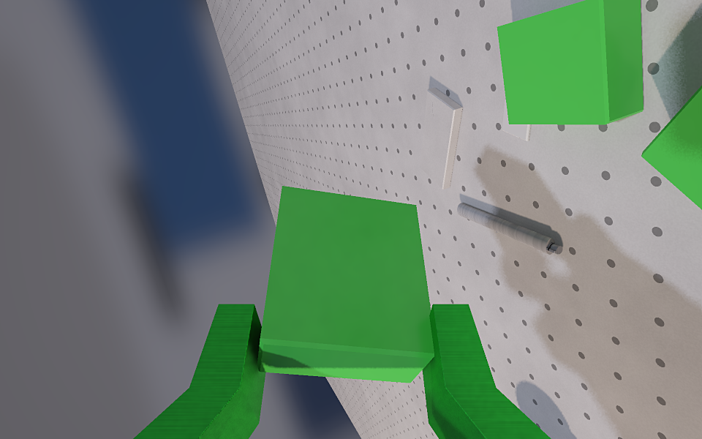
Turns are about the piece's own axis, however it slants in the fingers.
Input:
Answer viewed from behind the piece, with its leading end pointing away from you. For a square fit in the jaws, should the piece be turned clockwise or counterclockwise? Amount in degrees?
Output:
Counterclockwise, 12°
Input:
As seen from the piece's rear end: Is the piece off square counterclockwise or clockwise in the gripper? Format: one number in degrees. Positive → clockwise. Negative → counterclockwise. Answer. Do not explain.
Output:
12
